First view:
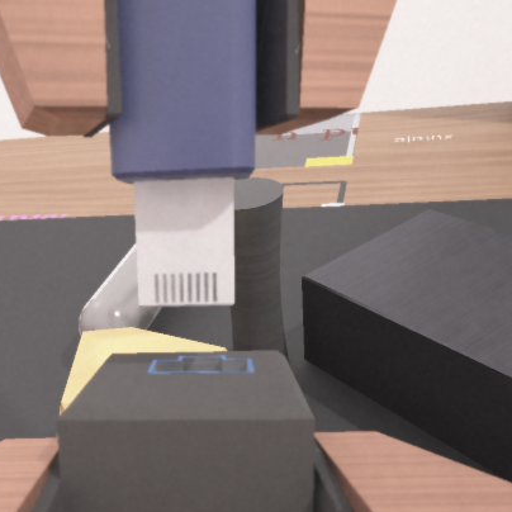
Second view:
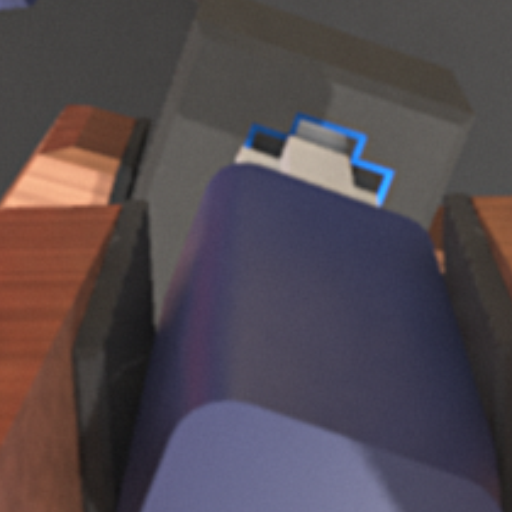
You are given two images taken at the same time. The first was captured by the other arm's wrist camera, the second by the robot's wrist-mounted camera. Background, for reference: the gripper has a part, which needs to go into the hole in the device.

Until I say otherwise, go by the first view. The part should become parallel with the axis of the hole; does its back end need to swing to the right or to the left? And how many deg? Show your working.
Tip at [187, 303]
30 mm back along its center line: [181, 43]
If it were straight, that would be at [181, 43]
The difference has a component of 0.0 px to the right
At about 8.67 px/mm, that's 0.0 / 8.67 = 0.0 mm
Its back end leans asin(0.0 / 30) = 0° that way
So: 0 deg
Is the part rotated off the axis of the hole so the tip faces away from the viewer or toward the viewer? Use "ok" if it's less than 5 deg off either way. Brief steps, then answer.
If it were straight, the part would be seen about 83° from end-on
It's seen about 83° from end-on
Its back end leans 83 - 83 = 0°
So: ok
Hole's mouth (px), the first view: [201, 366]
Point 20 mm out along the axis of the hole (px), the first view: [197, 203]
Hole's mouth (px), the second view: [307, 188]
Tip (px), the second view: [294, 206]
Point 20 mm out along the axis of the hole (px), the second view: [312, 279]
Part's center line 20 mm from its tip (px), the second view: [297, 309]
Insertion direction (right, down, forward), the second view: [0.03, -0.26, 0.97]
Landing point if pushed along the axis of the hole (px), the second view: [294, 174]
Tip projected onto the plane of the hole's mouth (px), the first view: [189, 364]
